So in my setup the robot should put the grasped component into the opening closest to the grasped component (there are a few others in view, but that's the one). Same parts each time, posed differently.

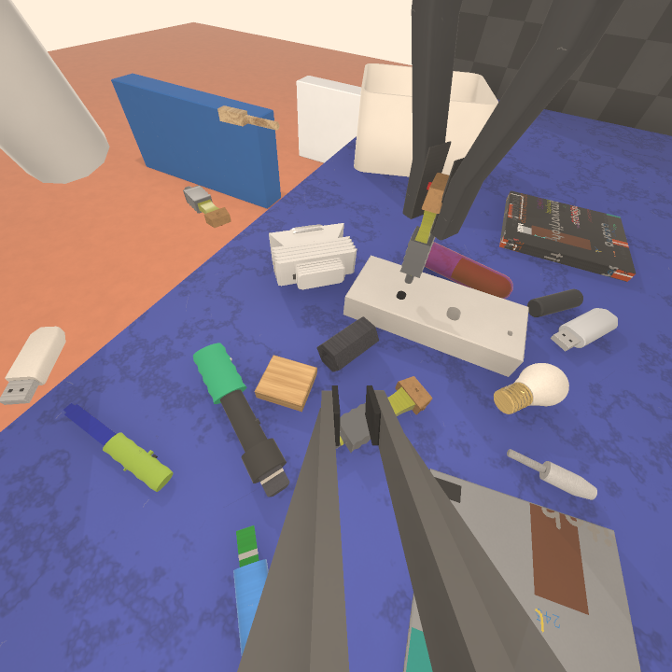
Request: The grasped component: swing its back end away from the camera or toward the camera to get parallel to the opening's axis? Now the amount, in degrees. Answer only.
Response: away, 1 degree
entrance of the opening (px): (401, 295)
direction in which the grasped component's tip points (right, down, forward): [-0.06, 0.59, 0.80]

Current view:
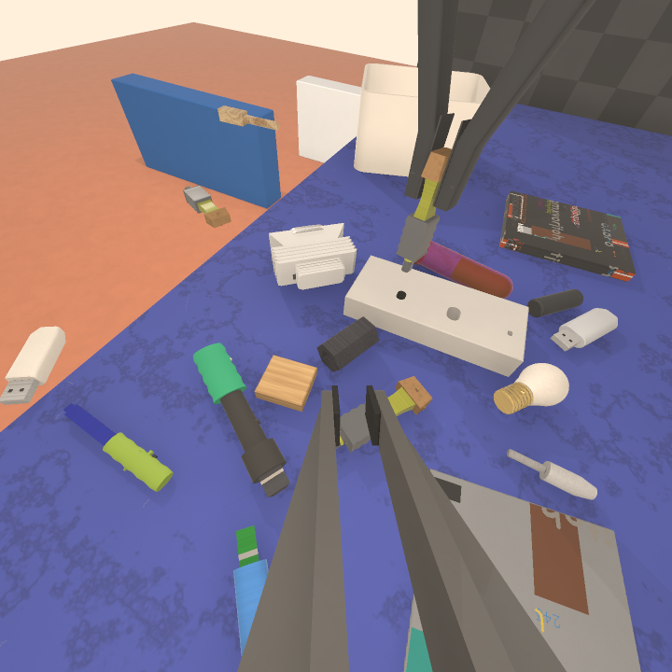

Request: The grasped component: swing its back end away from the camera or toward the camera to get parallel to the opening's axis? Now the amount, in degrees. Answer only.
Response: toward, 9 degrees
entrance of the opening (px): (401, 295)
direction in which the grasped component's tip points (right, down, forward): [-0.13, 0.71, 0.70]
